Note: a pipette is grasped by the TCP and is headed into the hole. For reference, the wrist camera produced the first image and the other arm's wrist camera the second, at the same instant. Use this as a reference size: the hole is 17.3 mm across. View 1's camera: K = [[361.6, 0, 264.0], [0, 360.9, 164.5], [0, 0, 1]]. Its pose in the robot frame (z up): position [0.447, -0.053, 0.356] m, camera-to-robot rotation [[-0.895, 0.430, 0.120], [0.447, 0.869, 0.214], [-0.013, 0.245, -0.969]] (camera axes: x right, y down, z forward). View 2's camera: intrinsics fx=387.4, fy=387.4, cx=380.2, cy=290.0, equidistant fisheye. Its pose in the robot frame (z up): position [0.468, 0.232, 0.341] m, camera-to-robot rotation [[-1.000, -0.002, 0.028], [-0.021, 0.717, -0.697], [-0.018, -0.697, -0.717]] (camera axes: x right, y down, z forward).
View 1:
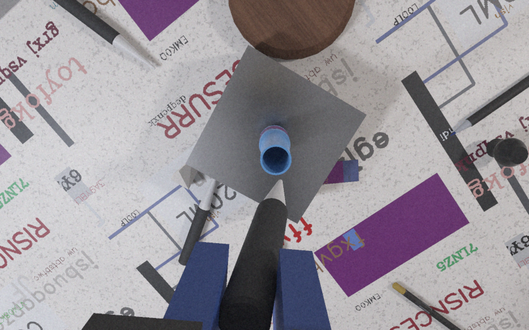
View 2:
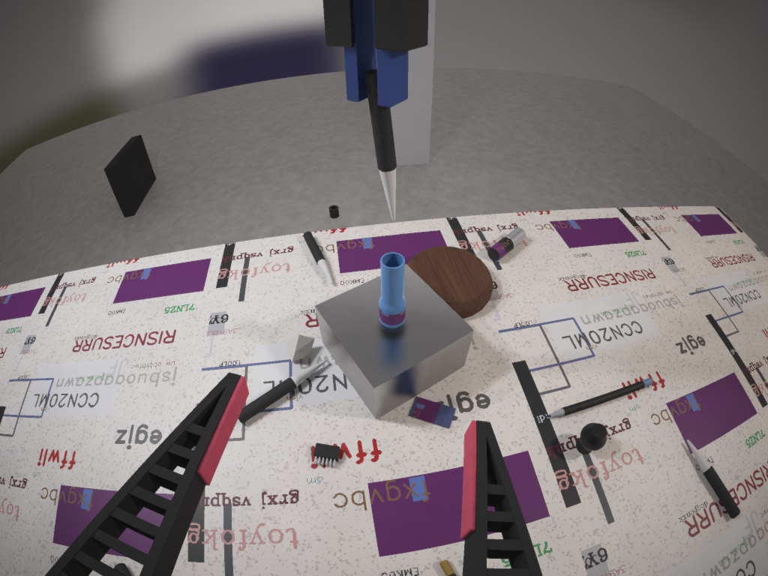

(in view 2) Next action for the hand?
Swing the pipette's tail end 6° right and 2° toward the camera, pivoting on its leading end. Move the pipette 2 mm away from the camera. Then slide it straight in.
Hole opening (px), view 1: (275, 160)
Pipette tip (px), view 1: (280, 181)
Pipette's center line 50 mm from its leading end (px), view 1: (270, 219)
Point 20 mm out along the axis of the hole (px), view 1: (276, 168)
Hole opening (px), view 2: (392, 260)
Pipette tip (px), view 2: (393, 219)
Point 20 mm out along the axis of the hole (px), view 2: (392, 240)
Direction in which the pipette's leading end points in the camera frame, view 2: [0.12, 0.72, 0.68]
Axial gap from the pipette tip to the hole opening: 42 mm
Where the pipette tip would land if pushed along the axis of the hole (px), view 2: (393, 262)
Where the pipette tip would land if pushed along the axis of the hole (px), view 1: (278, 162)
